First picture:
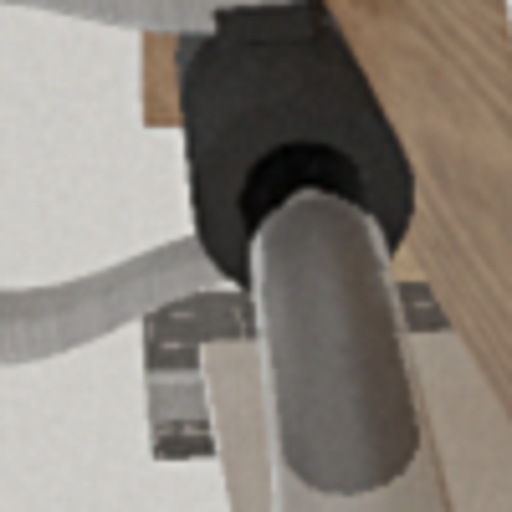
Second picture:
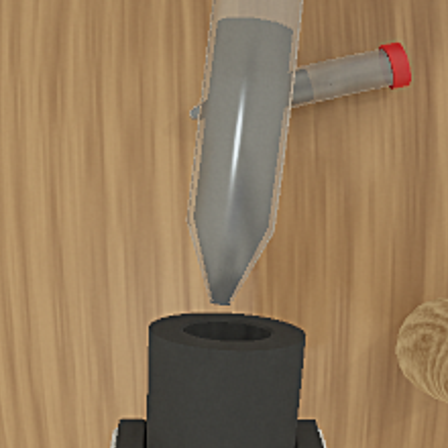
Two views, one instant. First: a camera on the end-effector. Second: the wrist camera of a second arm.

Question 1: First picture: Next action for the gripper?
Swing the held test tube's back end 3° right and 4° towards the camera, pivoting on its tip. Shift the held test tube 0.7 mm left and 1.8 mm away from the camera. Then push it straight in.

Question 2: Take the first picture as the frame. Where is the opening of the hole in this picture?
[303, 201]

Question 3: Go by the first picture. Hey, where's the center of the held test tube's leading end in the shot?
[309, 203]

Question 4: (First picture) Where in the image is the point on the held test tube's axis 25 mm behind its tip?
[323, 287]

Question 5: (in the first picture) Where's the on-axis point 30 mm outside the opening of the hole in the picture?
[328, 283]

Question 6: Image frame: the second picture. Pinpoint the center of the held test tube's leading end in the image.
[220, 302]

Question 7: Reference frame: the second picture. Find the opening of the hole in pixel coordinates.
[227, 329]

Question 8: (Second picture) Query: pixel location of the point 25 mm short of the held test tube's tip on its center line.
[235, 187]

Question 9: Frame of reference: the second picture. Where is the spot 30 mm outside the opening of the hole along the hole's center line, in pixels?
[234, 191]

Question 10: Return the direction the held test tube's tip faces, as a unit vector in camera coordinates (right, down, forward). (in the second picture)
[-0.12, 0.95, 0.28]

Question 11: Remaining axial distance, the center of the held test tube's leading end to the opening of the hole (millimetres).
5.8 mm

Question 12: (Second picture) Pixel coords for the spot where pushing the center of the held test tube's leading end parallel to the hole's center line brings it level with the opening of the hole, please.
[218, 328]

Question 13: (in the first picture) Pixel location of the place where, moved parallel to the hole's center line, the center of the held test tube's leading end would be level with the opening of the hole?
[304, 189]
